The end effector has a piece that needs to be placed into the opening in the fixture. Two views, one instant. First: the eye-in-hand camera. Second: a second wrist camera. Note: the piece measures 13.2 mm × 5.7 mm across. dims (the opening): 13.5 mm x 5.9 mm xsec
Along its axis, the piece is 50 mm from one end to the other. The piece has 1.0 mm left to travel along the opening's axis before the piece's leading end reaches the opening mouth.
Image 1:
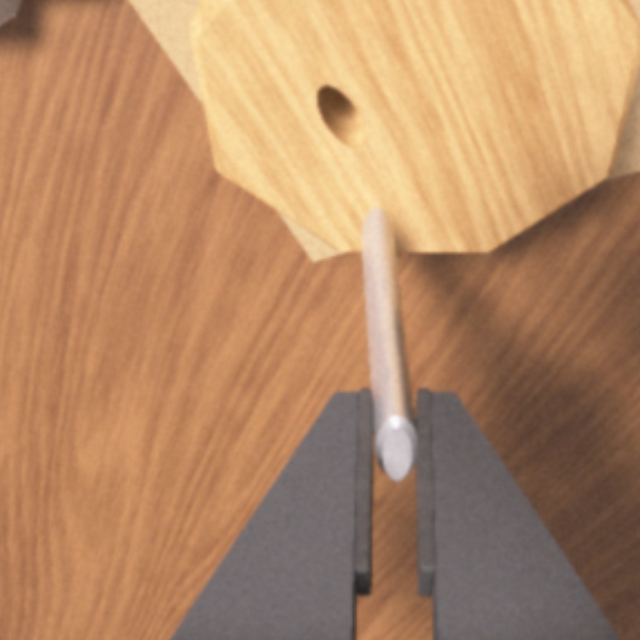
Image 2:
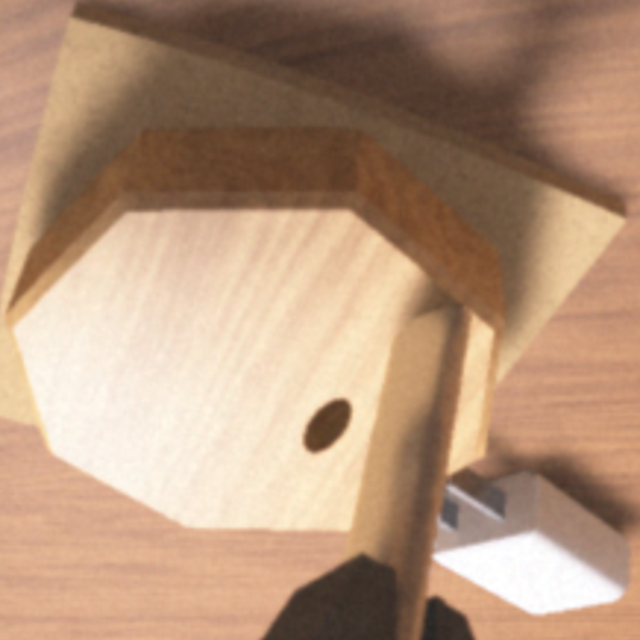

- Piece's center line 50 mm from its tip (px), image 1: (397, 454)
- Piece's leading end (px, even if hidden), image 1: (377, 235)
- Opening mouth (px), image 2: (327, 426)
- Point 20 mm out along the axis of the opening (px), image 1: (333, 199)
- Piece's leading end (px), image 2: (431, 326)

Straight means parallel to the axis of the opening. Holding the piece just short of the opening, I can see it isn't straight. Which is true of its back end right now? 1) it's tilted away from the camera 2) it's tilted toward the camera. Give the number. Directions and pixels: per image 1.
2
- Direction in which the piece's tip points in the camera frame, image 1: [-0.07, -0.73, 0.68]
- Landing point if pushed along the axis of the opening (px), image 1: (377, 231)

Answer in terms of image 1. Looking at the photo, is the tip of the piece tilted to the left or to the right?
To the left.

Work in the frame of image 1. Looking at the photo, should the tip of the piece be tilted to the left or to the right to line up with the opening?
To the right.

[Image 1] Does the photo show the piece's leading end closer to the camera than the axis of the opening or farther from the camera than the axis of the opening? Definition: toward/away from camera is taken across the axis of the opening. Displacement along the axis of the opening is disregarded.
Farther

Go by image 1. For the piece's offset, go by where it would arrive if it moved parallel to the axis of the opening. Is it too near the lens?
No
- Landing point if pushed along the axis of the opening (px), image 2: (431, 321)
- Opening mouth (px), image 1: (341, 117)

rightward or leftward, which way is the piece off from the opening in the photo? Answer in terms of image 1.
rightward

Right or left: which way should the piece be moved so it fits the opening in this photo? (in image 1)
left

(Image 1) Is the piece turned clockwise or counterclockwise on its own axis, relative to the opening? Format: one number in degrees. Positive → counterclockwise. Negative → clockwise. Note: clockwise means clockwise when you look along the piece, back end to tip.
-22.6

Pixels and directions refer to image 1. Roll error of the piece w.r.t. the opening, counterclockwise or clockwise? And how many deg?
Clockwise, 22.6°

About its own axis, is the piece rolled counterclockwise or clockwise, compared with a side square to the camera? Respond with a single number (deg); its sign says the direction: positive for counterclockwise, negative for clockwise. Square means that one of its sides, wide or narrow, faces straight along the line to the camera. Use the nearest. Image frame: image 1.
-3.2

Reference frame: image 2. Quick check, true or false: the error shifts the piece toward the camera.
True

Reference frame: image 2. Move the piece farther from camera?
Yes
